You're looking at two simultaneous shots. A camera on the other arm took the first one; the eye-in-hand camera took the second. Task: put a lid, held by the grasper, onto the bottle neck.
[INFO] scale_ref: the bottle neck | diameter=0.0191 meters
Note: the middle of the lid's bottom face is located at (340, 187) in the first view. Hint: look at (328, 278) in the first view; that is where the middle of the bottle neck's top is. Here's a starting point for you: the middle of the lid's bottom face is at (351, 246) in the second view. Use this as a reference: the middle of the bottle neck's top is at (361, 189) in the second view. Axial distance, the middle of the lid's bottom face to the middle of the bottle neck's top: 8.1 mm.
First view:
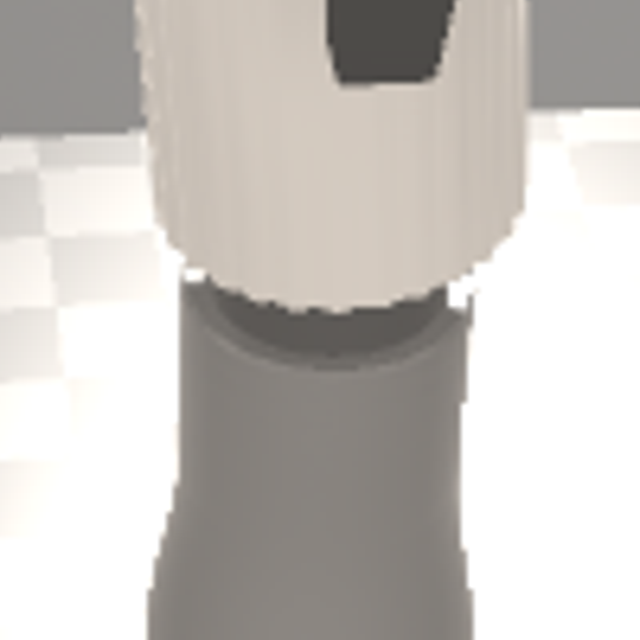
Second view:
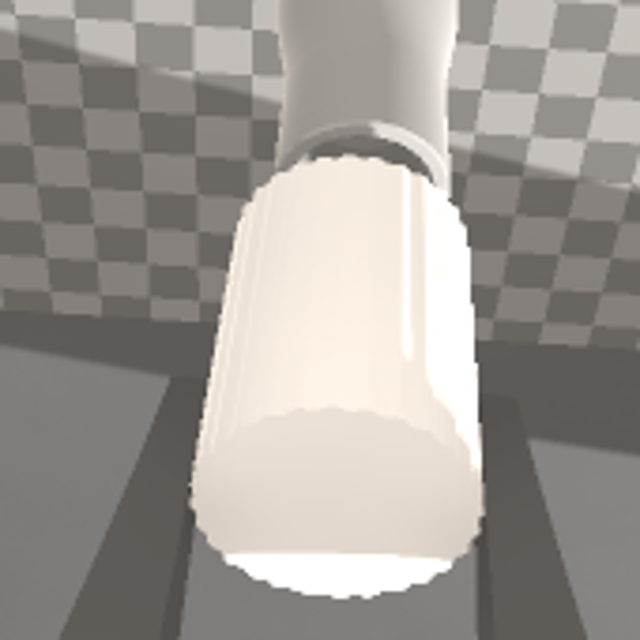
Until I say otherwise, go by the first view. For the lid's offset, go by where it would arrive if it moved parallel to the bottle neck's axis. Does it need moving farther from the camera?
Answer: Yes.

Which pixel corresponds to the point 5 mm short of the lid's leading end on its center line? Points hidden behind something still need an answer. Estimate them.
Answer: (337, 125)

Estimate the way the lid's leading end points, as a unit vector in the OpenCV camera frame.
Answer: [0.06, 0.74, 0.67]

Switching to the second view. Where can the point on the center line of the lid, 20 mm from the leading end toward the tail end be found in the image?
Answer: (342, 400)

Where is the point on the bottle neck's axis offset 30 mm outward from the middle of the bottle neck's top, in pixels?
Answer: (354, 430)

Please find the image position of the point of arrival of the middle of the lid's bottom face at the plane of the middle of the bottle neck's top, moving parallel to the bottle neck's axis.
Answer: (353, 191)

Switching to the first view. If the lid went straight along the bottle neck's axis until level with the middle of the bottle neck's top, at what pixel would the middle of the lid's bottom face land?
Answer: (335, 286)
